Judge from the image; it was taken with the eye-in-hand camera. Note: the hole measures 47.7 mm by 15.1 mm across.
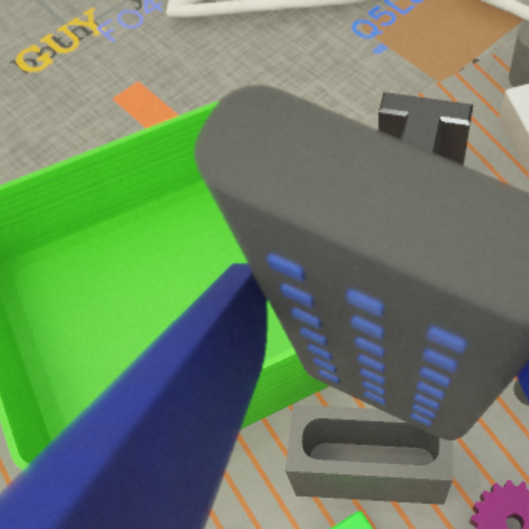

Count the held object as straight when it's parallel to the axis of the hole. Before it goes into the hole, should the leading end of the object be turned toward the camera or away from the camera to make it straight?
toward

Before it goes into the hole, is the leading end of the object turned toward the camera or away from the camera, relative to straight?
away

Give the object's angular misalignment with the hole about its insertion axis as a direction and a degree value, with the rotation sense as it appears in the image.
clockwise 22 deg

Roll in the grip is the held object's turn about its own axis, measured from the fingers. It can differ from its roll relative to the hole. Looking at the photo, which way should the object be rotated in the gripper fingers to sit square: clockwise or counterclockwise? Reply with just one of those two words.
counterclockwise

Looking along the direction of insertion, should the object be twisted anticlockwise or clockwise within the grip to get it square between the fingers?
anticlockwise

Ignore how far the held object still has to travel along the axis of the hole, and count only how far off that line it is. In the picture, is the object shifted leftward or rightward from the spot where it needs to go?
It's shifted rightward.

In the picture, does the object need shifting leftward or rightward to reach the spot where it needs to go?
It needs shifting leftward.

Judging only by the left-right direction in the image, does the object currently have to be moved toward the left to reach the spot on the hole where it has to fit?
Yes

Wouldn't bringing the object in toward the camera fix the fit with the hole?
No

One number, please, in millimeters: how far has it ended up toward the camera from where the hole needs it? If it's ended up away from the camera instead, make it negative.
+7 mm
